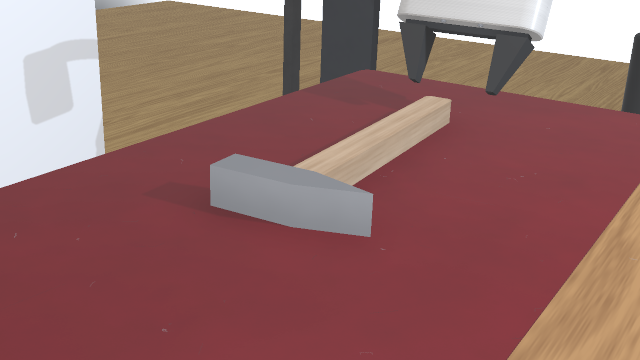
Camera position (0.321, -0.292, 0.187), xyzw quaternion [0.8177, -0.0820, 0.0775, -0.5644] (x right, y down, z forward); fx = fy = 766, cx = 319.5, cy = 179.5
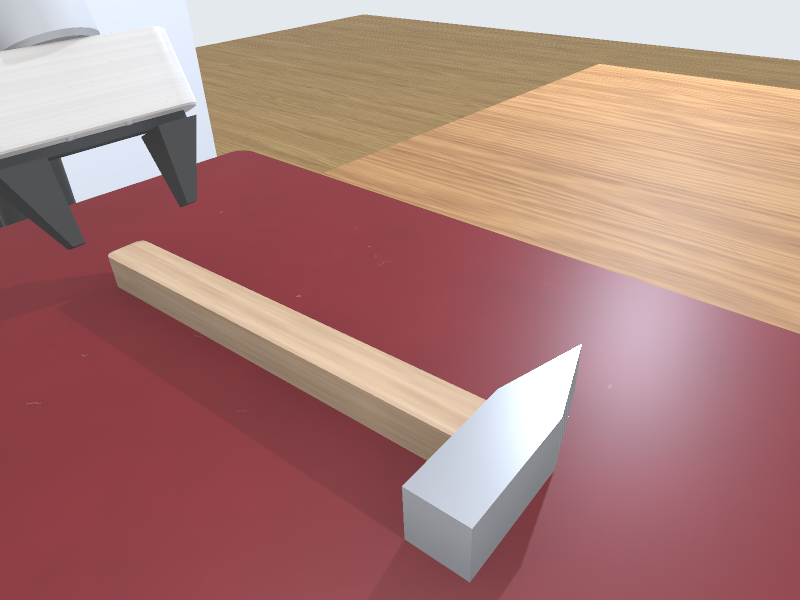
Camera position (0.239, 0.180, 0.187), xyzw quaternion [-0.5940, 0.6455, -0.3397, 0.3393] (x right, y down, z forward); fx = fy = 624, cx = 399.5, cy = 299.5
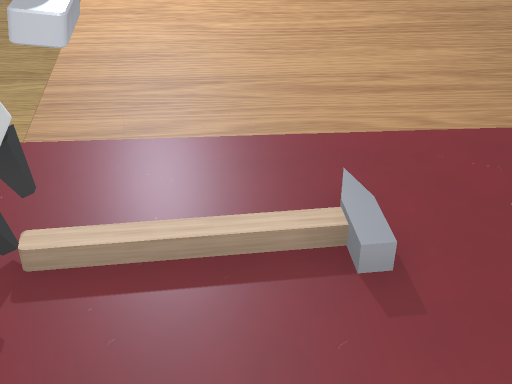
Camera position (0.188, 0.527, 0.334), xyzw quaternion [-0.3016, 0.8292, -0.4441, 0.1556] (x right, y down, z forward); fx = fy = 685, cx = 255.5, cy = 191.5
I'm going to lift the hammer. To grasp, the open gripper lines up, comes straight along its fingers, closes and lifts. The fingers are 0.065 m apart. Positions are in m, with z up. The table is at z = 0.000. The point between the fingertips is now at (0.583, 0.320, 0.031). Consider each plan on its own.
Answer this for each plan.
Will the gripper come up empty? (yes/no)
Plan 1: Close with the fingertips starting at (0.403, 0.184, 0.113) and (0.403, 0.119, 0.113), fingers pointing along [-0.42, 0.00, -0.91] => yes
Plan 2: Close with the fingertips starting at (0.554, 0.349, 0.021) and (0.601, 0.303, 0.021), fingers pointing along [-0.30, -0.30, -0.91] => yes
